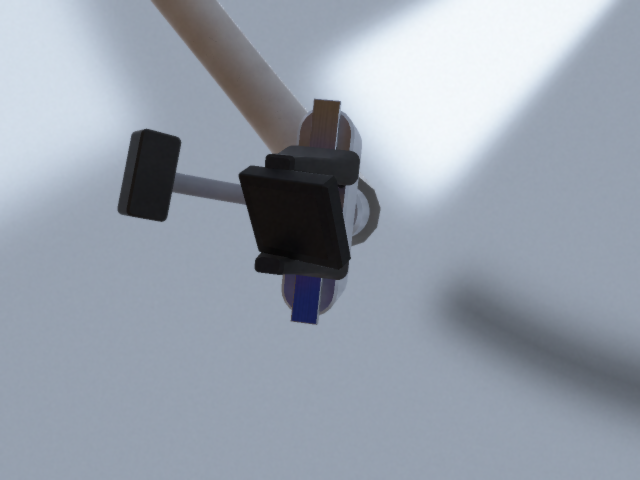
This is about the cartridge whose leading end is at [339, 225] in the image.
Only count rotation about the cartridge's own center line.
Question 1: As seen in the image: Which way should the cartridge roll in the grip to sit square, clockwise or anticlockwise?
clockwise

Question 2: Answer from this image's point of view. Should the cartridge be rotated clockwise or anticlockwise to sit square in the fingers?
clockwise

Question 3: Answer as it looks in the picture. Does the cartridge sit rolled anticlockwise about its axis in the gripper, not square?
yes

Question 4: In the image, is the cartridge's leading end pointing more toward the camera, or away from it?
toward

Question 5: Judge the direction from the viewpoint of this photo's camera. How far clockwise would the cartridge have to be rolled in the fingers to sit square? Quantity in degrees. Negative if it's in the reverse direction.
+31
